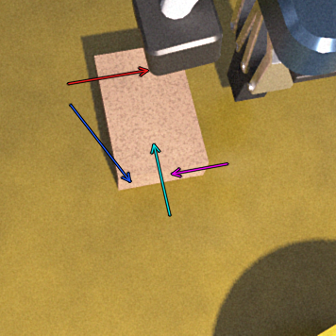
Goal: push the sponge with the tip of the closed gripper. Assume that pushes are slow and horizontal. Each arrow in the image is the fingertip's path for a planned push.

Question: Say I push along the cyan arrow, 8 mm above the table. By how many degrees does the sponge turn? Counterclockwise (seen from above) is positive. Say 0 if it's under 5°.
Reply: 0
